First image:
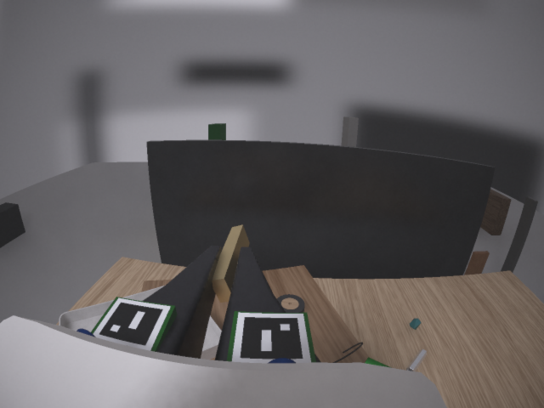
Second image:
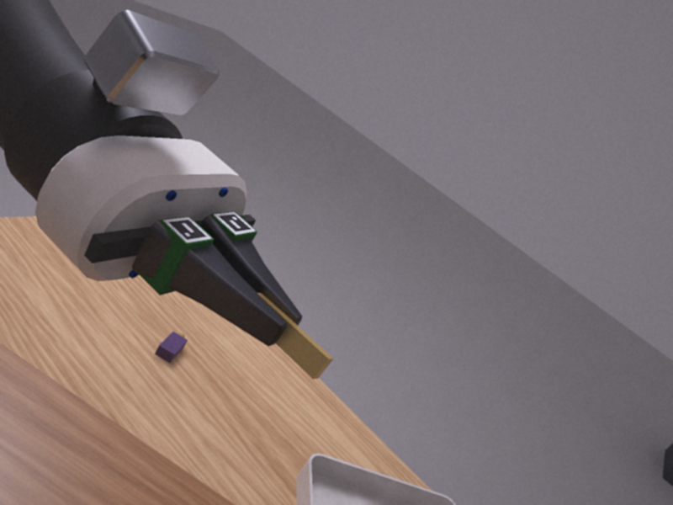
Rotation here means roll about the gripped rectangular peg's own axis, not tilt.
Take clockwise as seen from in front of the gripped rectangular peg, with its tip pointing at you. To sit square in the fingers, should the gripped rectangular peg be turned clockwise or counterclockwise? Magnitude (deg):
counterclockwise, 18°
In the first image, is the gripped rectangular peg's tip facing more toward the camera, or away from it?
away
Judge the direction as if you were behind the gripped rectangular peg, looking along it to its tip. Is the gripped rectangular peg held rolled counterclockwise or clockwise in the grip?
counterclockwise
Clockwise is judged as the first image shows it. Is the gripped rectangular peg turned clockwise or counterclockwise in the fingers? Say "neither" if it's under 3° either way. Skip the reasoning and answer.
counterclockwise
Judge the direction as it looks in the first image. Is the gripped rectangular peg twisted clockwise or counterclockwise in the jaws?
counterclockwise
